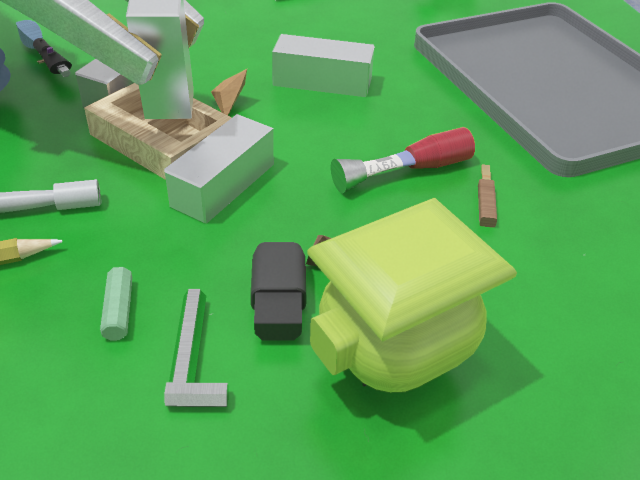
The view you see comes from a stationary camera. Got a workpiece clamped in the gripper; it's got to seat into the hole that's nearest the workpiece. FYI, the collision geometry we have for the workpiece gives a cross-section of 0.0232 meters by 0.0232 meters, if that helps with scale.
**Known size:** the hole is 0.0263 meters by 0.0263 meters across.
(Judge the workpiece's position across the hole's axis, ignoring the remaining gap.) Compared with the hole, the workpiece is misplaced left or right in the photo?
Left
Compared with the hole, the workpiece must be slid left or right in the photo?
Right
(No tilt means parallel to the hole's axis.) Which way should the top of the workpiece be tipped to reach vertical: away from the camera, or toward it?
away
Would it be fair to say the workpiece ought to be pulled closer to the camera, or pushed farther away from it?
pushed
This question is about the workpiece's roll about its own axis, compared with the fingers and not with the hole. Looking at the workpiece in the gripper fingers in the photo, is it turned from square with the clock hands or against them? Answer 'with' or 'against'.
against
